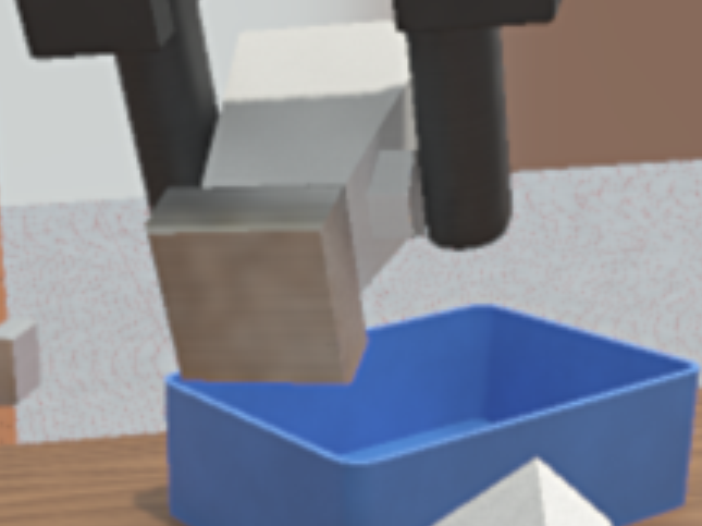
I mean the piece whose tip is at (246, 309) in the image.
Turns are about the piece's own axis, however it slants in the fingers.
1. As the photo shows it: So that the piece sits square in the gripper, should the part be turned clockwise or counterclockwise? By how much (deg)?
0°
